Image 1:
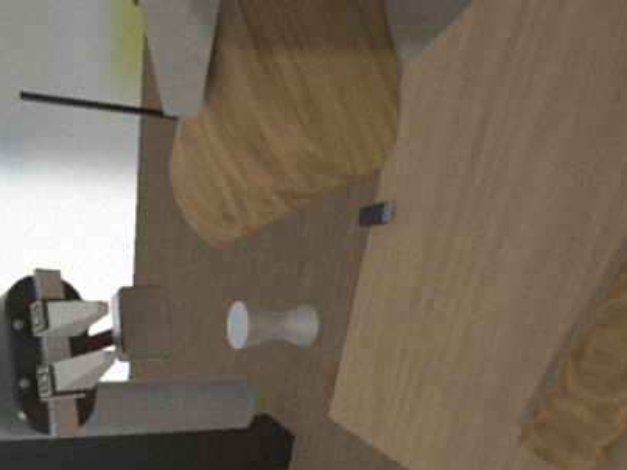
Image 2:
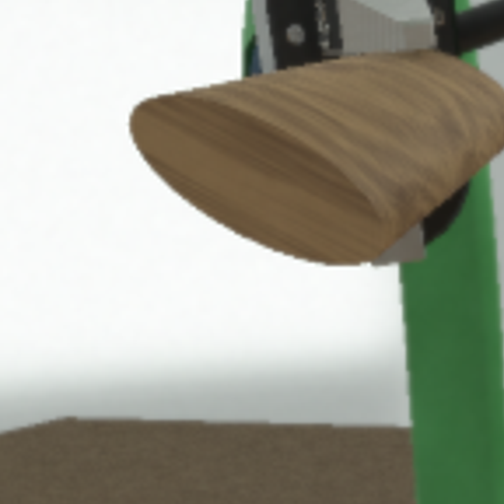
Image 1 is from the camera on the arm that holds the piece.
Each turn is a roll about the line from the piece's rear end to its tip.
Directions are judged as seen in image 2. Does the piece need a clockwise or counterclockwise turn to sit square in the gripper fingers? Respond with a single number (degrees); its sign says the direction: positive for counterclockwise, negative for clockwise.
+31

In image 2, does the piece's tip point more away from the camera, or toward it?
Toward
